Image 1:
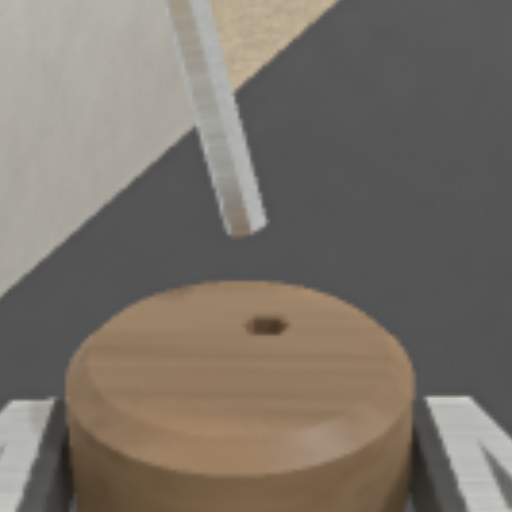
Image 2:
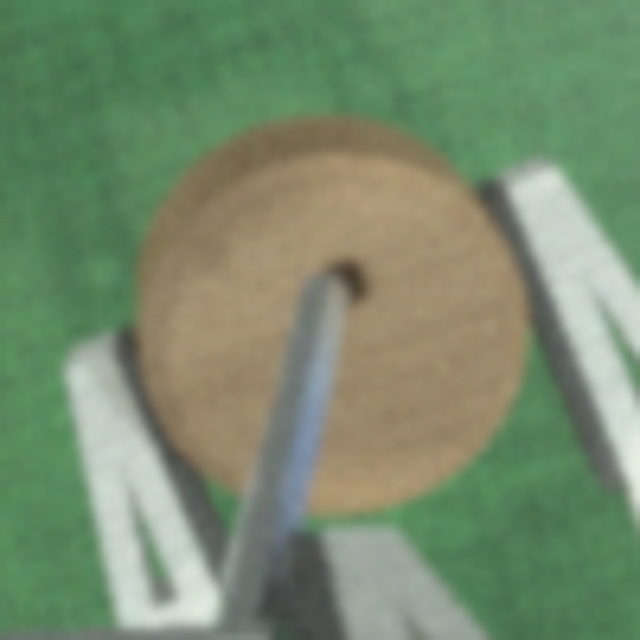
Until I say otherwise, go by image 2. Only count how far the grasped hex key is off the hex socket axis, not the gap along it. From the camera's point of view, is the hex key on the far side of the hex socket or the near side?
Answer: The near side
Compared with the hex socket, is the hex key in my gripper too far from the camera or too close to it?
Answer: It's too close to the camera.
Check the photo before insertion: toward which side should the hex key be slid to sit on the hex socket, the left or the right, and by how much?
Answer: The right, 2.1 mm
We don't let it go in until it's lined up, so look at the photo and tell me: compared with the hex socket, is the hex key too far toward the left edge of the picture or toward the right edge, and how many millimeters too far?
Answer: Toward the left edge, 2.1 mm
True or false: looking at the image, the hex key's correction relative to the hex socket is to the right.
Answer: True
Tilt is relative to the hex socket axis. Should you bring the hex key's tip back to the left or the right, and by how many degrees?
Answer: The left, 13°
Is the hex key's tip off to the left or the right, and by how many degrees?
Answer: The right, 13°
